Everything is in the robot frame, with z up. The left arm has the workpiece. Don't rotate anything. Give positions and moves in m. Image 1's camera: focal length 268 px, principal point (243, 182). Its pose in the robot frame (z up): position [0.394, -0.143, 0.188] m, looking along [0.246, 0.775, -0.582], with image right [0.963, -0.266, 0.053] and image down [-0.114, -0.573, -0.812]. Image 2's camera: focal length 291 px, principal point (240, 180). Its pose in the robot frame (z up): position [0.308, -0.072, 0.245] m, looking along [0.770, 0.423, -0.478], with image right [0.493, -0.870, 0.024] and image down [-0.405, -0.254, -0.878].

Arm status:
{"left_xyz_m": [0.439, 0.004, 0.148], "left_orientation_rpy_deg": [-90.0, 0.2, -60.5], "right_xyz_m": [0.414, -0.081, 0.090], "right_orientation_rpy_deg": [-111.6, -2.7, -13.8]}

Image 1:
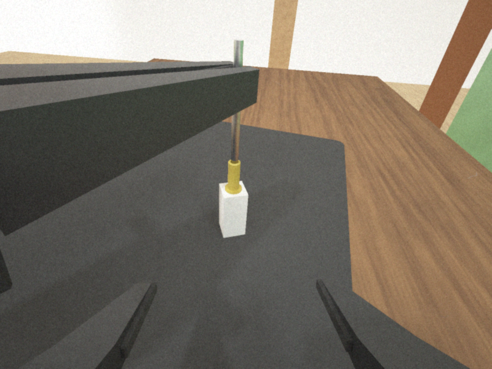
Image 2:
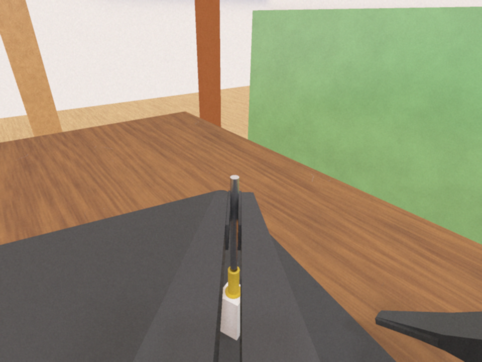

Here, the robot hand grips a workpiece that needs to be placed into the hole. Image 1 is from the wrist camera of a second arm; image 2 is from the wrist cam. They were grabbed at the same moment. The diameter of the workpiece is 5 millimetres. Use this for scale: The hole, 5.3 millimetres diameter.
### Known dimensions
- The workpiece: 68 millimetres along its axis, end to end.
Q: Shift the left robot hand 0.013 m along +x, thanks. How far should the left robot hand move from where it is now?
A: [0.013, 0.000, 0.000]
